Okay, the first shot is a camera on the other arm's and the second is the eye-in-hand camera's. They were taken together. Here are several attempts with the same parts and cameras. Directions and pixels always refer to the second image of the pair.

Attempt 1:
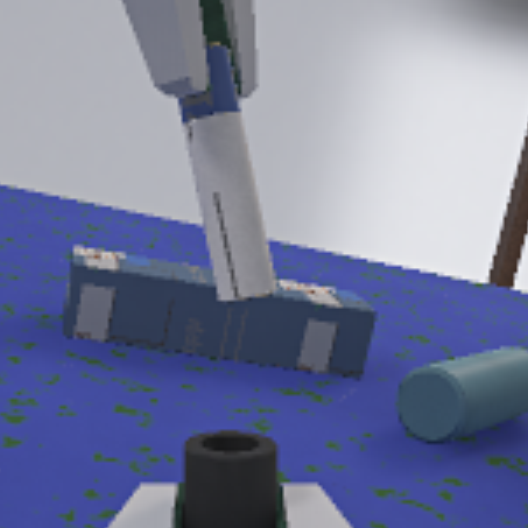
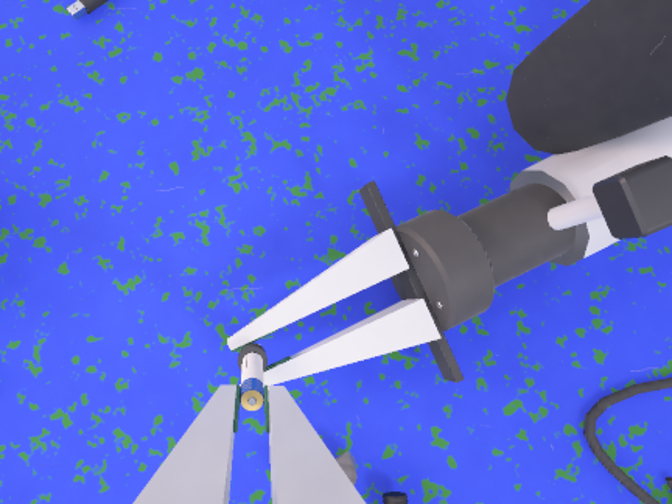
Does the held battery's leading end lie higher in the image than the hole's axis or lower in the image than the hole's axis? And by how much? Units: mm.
3 mm higher
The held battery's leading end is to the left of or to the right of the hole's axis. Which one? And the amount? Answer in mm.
0 mm
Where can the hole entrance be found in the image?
(252, 361)
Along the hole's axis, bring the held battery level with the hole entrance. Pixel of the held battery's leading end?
(252, 355)

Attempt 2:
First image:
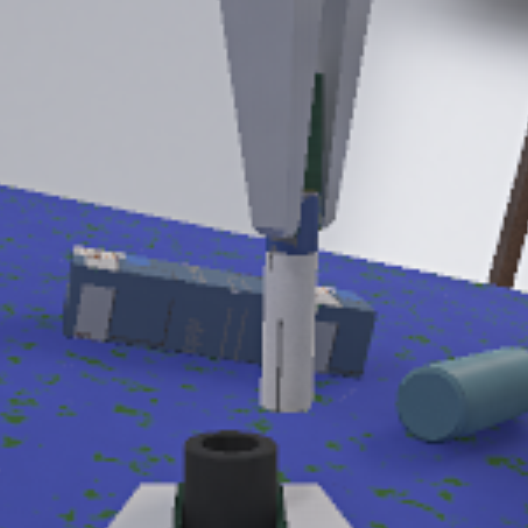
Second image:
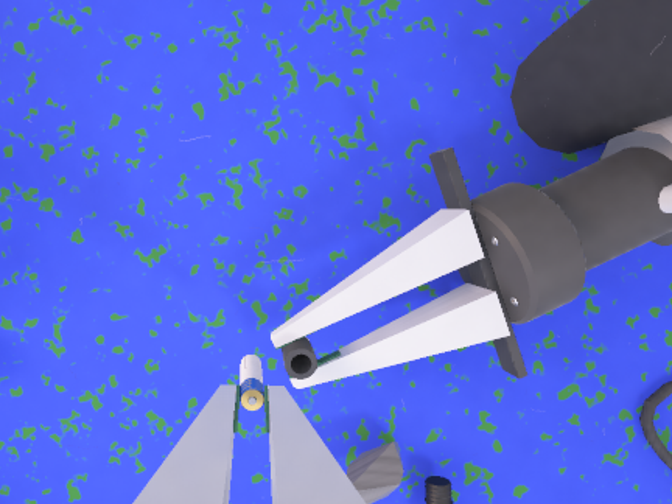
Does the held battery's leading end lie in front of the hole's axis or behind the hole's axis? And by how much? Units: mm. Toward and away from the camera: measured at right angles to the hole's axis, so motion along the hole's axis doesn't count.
4 mm in front
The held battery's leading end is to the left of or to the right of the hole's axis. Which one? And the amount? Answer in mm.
26 mm left
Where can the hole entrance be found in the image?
(301, 364)
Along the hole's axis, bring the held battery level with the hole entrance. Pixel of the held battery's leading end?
(250, 363)

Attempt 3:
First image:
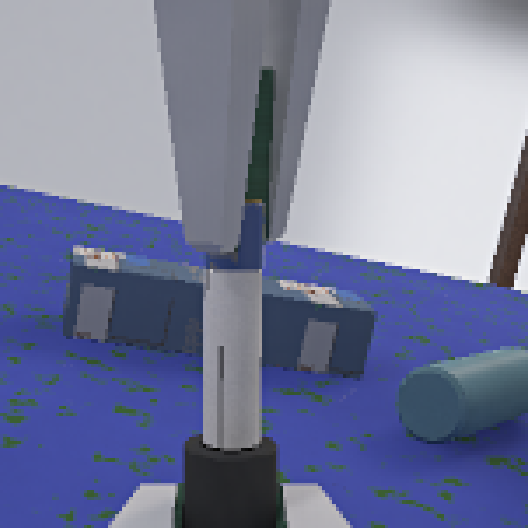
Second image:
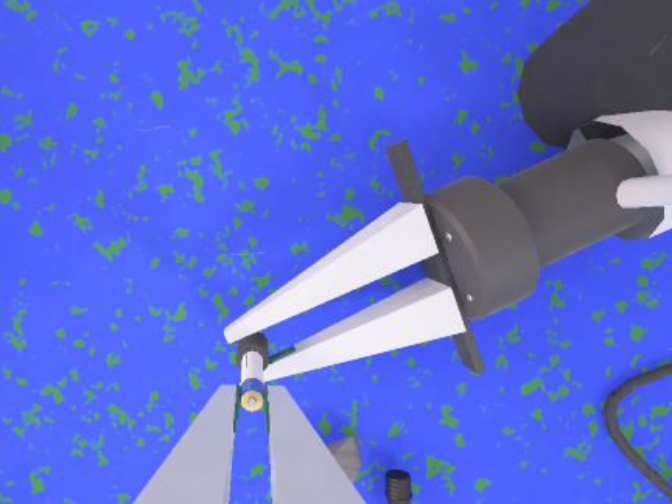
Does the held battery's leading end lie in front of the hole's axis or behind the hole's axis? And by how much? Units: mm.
0 mm
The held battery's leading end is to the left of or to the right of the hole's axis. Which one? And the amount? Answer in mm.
0 mm
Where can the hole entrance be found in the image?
(252, 360)
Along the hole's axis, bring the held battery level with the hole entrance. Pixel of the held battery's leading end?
(252, 360)
